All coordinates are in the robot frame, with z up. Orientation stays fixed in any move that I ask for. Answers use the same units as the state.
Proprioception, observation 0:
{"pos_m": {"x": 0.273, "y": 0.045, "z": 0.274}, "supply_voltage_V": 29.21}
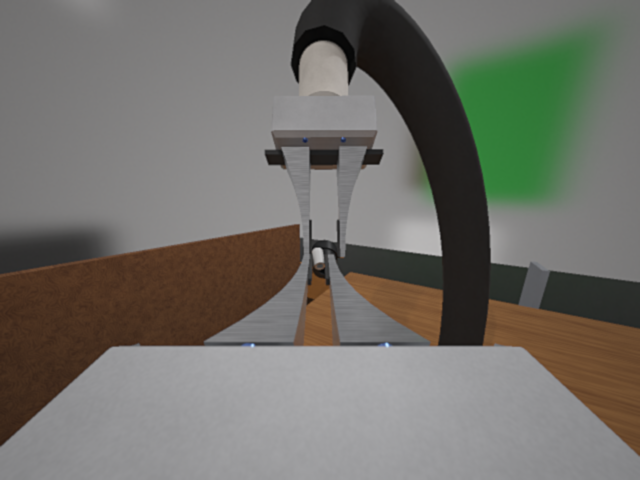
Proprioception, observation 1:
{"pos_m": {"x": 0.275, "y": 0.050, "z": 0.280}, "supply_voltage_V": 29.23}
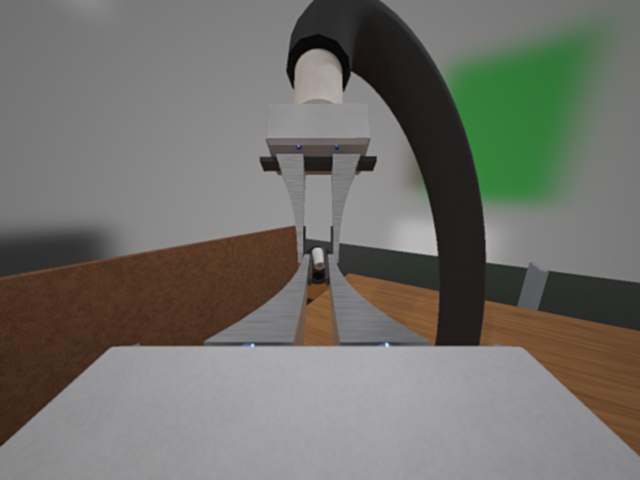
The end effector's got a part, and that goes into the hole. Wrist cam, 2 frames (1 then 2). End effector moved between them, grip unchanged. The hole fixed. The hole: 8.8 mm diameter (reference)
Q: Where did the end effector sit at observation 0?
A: {"x": 0.273, "y": 0.045, "z": 0.274}
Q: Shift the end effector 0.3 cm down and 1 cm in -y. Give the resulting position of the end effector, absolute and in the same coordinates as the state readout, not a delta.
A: {"x": 0.275, "y": 0.040, "z": 0.277}
